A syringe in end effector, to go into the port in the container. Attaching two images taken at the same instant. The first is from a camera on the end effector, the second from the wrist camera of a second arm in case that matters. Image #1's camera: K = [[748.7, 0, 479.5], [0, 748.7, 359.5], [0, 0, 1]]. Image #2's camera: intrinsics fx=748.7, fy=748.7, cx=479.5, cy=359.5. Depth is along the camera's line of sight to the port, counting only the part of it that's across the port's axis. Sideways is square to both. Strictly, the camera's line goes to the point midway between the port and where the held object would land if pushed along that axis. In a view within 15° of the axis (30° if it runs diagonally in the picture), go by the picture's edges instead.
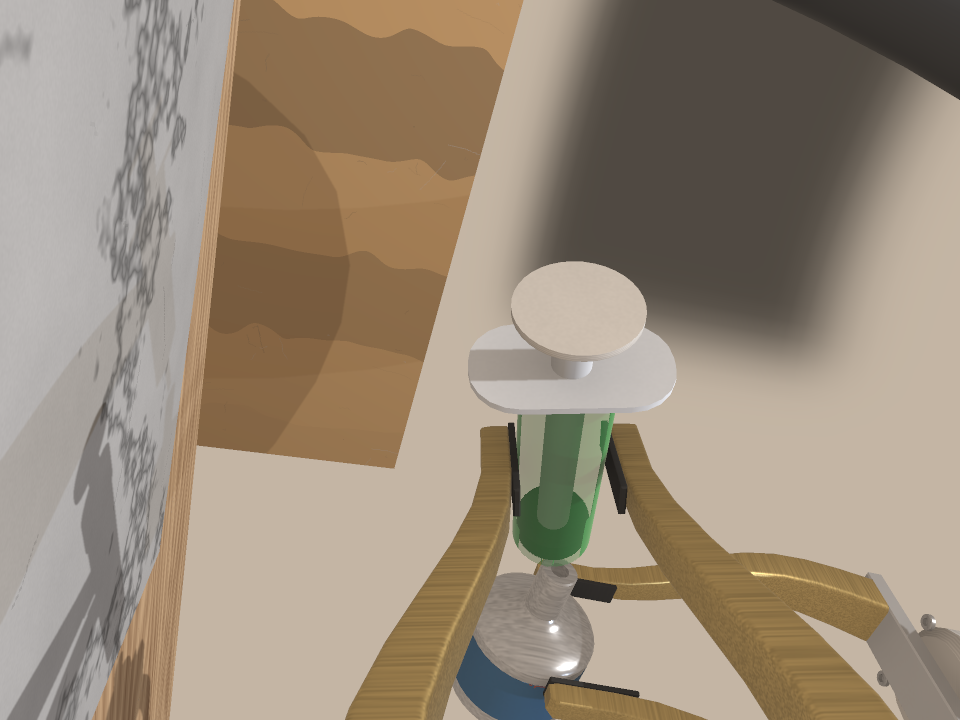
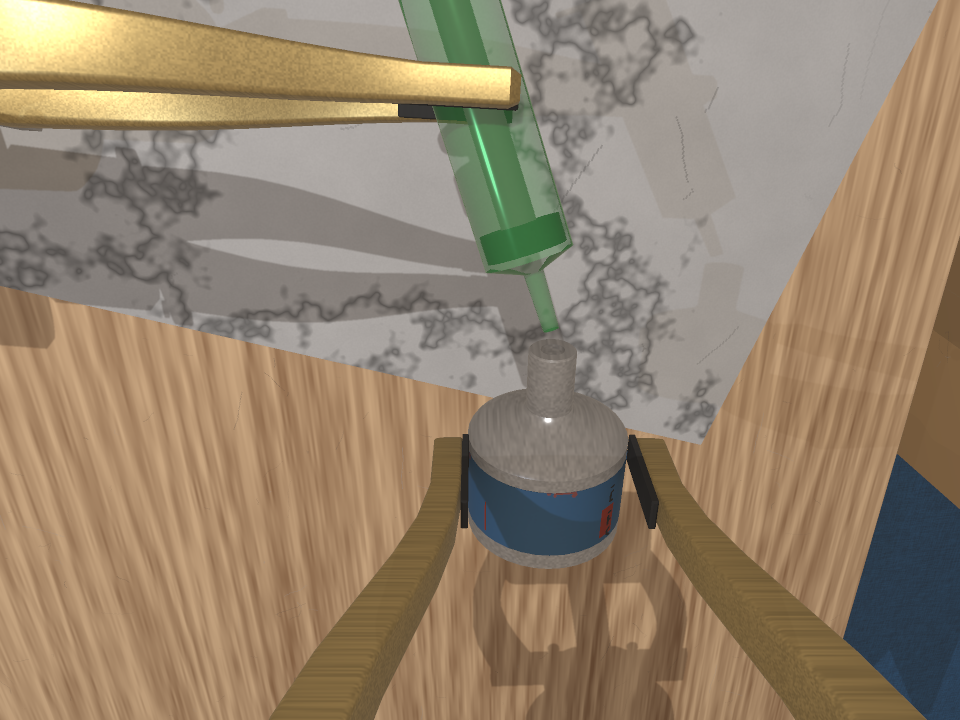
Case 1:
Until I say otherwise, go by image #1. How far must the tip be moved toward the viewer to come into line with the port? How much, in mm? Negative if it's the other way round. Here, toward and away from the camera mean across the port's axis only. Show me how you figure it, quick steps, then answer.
Image #1: tip at [547, 560], port at [560, 570]
Image #2: tip at [551, 329], port at [552, 349]
Let g be the gap along the axis, d the offset away from image #1's camera, and s the offset to the right in image #1
s ≈ -4.1 mm
In image #1 it looks 0.6 mm out along the axis: 0.76 g + 0.65 d + 0.01 s = 0.6
In image #2 it looks -0.6 mm across the axis (right is positive): 0.96 d - 0.28 s = -0.6
Solving: g = 2.4 mm, d = -1.8 mm
So: -1.8
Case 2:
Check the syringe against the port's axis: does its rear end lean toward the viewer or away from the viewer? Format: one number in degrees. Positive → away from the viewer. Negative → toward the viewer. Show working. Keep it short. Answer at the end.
If it were straight, the syringe would be seen about 50° from end-on
It's seen about 27° from end-on
Its rear end leans 50 - 27 = 23° toward the viewer, so its tip points away from the viewer
So: -23
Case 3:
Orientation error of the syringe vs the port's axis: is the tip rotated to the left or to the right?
right
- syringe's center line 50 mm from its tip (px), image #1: [560, 451]
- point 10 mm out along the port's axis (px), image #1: [573, 543]
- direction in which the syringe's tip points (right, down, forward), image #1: [0.01, 0.67, 0.74]
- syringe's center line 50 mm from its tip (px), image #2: [479, 97]
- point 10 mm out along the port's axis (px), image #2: [555, 306]
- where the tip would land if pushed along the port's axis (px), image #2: [550, 339]
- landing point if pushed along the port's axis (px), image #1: [544, 566]
